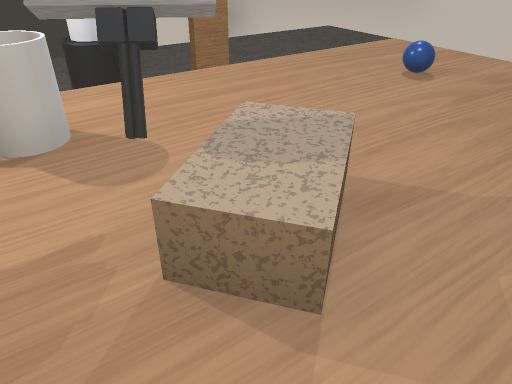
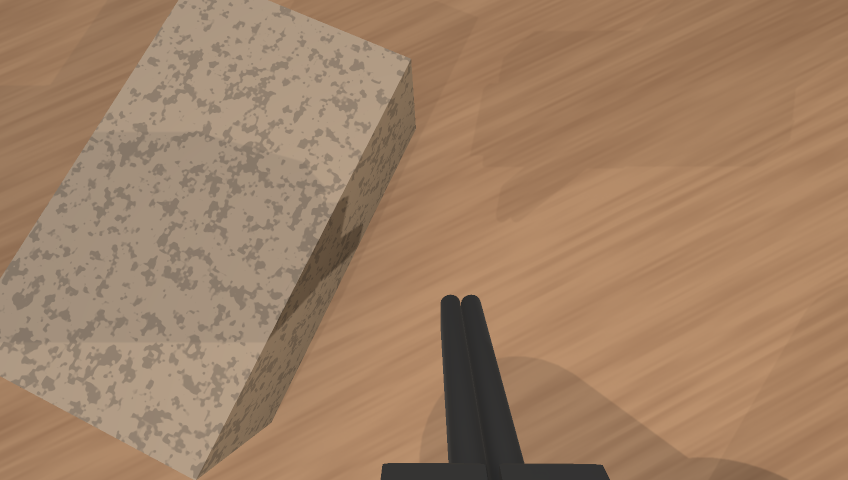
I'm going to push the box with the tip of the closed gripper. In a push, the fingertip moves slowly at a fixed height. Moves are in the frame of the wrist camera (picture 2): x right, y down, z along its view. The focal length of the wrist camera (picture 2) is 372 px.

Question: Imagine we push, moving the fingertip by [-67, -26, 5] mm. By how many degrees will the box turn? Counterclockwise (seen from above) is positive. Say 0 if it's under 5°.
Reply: 0

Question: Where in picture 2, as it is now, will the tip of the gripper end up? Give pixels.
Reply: [251, 228]

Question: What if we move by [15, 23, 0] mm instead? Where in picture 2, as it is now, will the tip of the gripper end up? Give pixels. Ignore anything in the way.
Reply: [508, 388]

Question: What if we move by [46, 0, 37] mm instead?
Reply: [563, 295]

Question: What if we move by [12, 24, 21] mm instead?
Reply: [486, 367]
